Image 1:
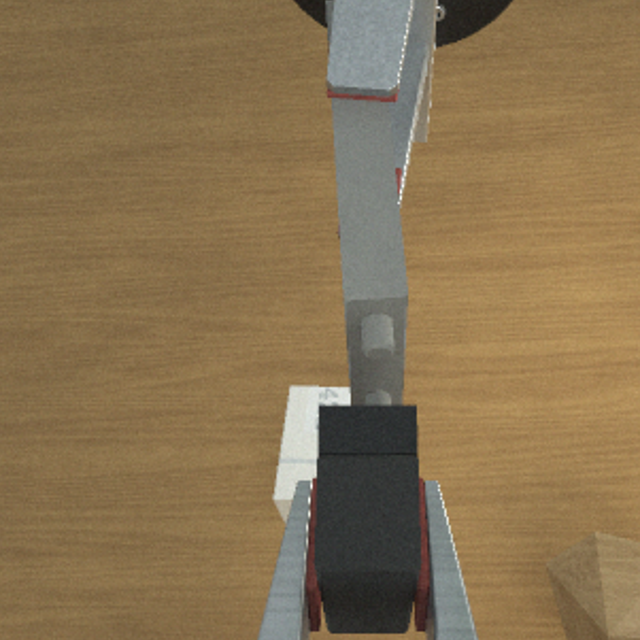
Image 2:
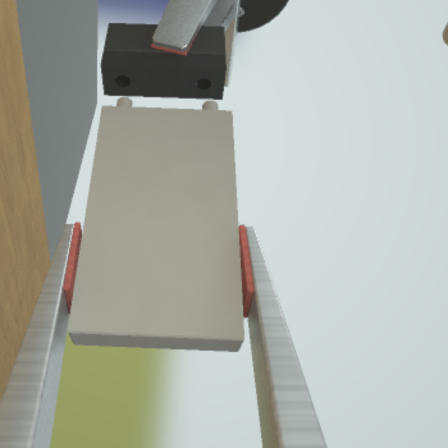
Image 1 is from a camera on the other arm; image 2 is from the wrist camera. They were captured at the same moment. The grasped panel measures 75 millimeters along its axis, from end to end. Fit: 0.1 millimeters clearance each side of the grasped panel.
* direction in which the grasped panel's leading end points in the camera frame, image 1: [0.06, 0.87, -0.48]
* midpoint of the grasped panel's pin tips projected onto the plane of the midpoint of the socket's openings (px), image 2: (169, 78)
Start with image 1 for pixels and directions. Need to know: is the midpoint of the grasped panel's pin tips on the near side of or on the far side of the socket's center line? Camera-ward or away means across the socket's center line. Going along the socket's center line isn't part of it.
near side
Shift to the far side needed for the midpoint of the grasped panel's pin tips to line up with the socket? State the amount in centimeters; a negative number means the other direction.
0.20
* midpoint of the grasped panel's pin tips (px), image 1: (379, 392)
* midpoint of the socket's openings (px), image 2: (163, 82)
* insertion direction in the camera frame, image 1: [0.00, 0.87, -0.49]
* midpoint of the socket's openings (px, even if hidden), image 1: (367, 460)
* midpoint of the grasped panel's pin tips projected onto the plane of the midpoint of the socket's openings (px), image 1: (379, 455)
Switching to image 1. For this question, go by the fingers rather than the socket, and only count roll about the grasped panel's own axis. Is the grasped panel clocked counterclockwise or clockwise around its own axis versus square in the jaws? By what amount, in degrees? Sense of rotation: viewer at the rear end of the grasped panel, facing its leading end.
0°
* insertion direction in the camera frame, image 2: [0.05, -0.75, 0.66]
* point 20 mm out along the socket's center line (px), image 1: (367, 355)
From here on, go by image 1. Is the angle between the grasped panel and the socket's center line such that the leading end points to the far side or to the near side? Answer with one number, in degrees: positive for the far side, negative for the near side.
1
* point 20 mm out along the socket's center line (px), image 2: (159, 125)
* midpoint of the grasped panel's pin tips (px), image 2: (167, 102)
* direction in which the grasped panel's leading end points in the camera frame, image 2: [0.04, -0.79, 0.61]
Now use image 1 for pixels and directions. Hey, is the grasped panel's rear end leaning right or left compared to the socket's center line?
left
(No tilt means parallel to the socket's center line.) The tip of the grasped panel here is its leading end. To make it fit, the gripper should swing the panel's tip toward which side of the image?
Left
